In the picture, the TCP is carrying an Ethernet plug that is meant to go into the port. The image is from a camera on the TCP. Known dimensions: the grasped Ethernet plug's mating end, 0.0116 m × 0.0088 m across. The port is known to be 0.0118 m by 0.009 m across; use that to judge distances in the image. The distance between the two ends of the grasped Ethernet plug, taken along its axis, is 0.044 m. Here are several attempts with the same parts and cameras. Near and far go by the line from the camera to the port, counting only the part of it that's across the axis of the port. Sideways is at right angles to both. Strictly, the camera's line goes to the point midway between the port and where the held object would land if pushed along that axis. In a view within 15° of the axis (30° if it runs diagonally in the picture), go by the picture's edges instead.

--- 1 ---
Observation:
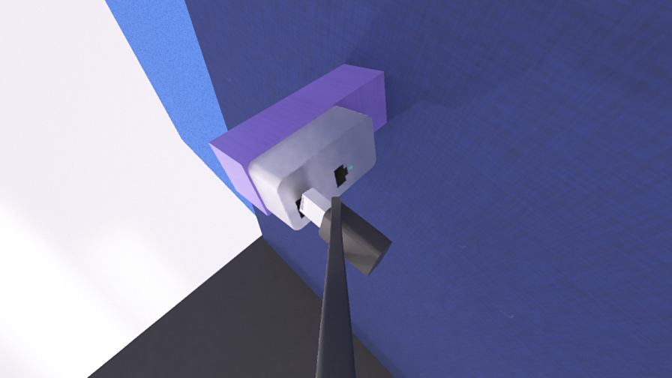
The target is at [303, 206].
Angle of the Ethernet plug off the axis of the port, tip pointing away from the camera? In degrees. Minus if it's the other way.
-16.0
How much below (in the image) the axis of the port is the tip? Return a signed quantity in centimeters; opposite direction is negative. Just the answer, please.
-0.3
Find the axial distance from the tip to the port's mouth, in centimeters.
0.2

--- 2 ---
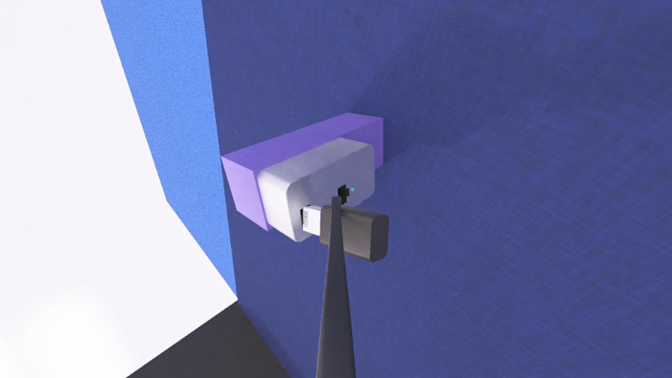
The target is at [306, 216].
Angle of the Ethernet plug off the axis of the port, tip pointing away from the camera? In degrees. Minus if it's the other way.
6.6
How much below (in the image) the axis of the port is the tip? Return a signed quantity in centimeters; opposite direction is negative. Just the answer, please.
0.0
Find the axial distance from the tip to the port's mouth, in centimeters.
0.1

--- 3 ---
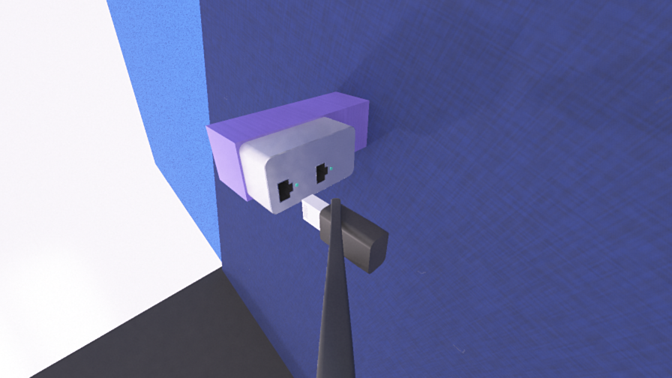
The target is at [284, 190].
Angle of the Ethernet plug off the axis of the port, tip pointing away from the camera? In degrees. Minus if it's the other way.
0.0
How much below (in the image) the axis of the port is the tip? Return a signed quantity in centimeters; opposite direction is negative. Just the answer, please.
0.0
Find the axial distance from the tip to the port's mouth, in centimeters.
1.9

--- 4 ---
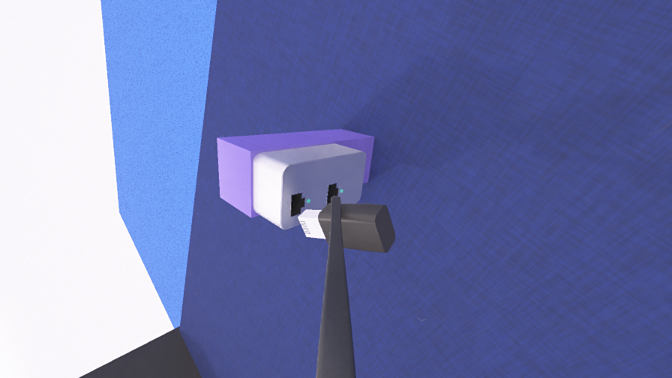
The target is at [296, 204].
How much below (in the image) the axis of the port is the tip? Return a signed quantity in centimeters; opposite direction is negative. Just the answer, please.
0.6
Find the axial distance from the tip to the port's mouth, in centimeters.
0.8

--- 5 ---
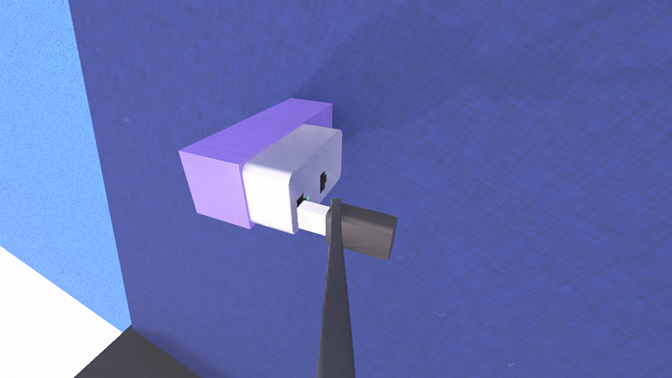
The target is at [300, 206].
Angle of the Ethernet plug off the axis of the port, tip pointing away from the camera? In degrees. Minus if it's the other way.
0.0
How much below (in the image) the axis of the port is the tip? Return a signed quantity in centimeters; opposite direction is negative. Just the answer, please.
0.3
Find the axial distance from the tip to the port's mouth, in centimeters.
0.3

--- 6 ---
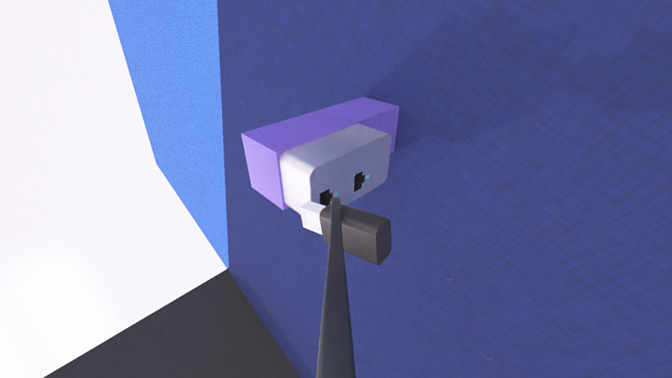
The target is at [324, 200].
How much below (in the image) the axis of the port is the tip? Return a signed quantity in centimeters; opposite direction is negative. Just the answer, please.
1.1
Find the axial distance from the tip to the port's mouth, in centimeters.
0.1
